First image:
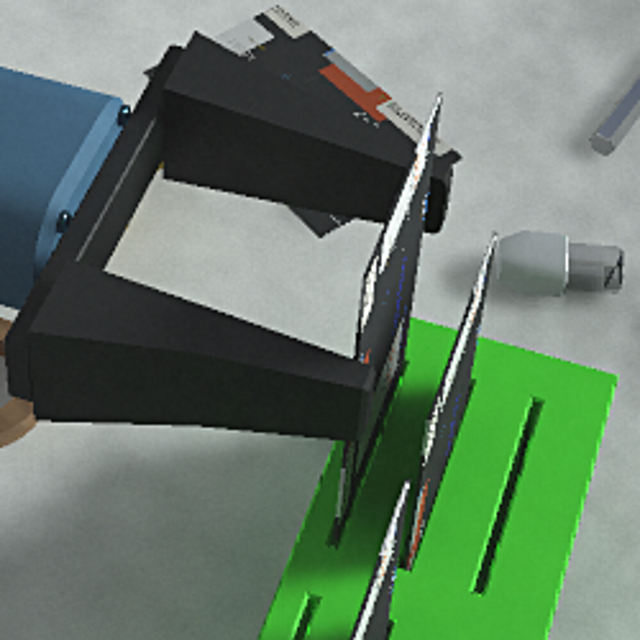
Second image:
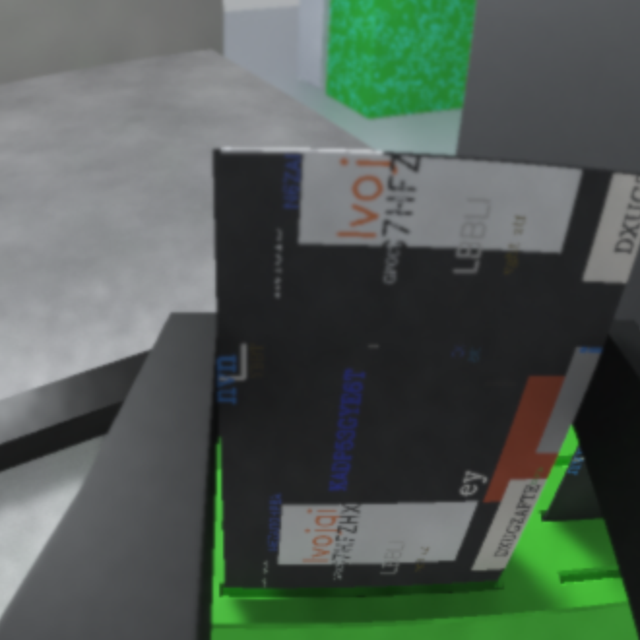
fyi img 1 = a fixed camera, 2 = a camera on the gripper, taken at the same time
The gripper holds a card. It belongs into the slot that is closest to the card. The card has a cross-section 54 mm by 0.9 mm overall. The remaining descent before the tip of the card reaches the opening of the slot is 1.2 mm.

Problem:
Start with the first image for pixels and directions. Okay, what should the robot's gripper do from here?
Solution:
It's lined up and straight, so guide it straight in.
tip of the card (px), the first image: [370, 445]
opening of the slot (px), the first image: [368, 449]
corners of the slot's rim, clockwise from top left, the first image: [397, 360], [405, 362], [337, 545], [328, 542]
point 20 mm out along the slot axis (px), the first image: [375, 394]
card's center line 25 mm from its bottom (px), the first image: [379, 376]
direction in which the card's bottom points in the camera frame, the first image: [0.02, 0.71, 0.71]
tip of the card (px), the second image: [365, 585]
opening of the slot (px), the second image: [365, 589]
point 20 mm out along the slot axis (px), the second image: [381, 528]
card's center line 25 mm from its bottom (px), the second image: [385, 505]
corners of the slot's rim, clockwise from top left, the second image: [224, 586], [497, 578], [499, 587], [224, 594]
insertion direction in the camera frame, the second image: [0.00, 0.77, 0.64]
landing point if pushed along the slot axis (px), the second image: [364, 588]
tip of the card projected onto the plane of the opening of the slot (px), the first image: [369, 448]
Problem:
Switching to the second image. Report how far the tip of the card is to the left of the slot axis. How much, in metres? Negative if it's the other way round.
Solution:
0.0003
